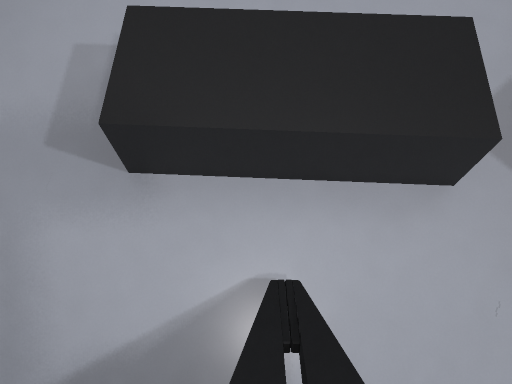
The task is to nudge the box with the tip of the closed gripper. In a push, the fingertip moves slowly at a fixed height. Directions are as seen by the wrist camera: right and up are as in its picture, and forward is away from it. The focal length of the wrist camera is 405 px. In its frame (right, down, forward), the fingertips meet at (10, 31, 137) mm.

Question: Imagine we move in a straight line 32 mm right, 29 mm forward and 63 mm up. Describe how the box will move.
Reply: It slides, and turns counterclockwise by about 20° (seen from above).

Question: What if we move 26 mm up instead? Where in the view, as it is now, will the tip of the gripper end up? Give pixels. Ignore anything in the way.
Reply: (284, 206)
